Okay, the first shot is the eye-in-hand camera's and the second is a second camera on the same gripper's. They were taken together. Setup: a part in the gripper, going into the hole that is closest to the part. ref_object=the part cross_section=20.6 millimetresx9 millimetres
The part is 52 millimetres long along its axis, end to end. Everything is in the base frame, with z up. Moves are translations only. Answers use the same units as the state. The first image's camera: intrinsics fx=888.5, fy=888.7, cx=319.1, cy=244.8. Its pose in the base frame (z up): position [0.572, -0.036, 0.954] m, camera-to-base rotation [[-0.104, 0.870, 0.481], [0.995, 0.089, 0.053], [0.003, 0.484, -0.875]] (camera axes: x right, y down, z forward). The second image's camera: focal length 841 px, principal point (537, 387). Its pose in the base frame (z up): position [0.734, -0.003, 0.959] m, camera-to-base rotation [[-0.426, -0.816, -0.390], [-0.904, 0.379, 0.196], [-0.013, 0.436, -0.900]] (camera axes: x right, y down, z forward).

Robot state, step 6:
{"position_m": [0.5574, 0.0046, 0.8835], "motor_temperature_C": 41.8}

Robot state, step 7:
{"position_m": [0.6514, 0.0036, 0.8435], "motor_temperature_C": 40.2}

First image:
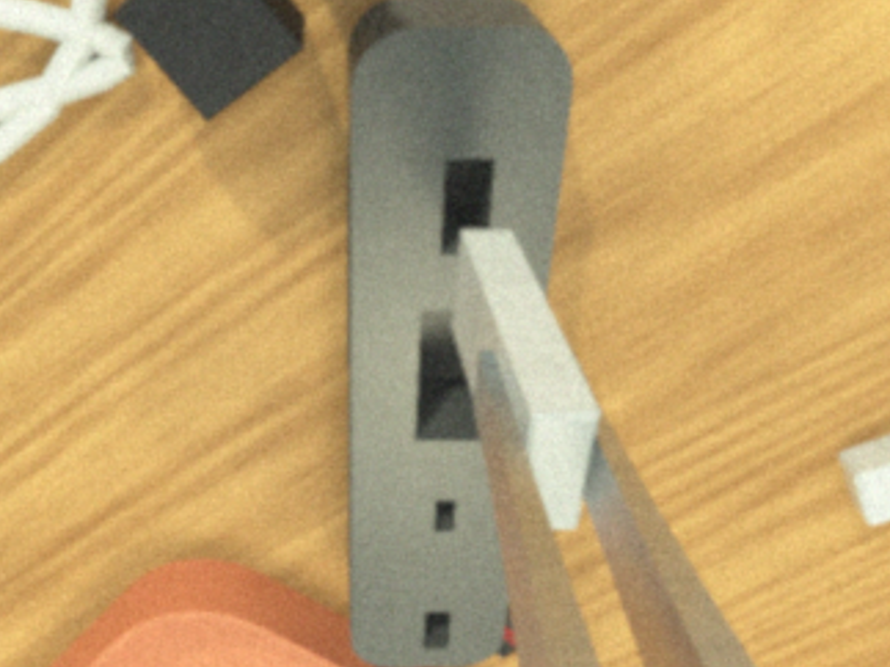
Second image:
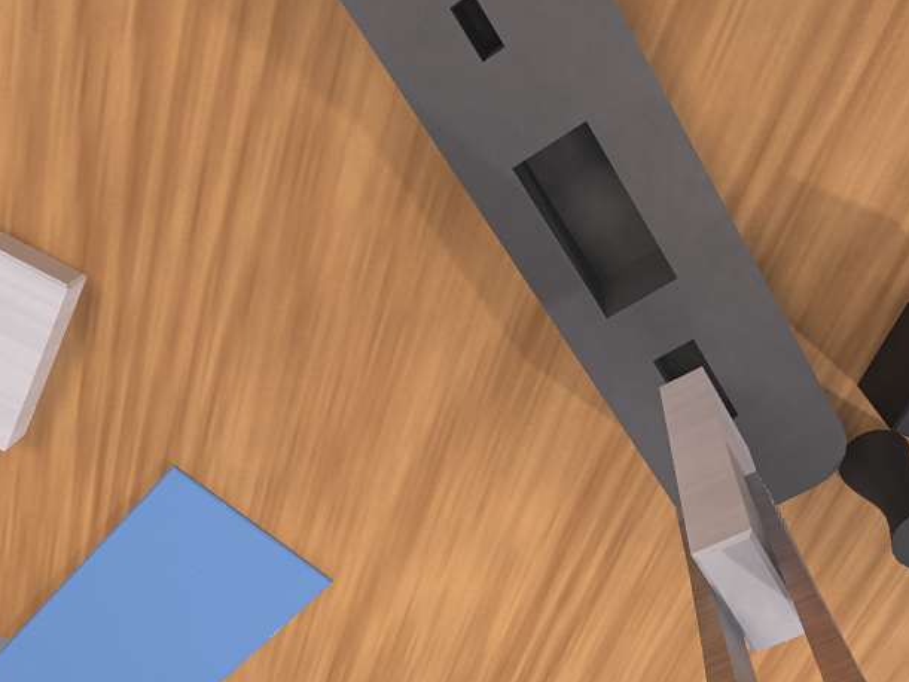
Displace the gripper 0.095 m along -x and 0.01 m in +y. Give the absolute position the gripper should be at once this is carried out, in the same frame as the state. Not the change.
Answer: [0.5564, 0.0136, 0.8435]
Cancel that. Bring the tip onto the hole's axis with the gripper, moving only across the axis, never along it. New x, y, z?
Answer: [0.6472, 0.0035, 0.8435]
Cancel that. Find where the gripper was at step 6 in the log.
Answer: [0.5574, 0.0046, 0.8835]
